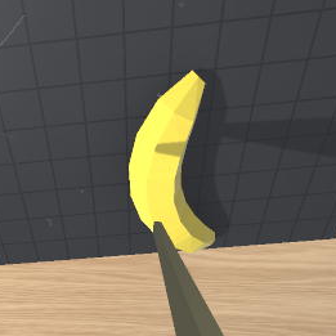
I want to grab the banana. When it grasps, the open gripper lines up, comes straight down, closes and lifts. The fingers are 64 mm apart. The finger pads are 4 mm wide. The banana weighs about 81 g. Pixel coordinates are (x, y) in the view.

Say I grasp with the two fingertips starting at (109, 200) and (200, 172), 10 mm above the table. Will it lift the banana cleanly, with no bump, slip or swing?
Yes.
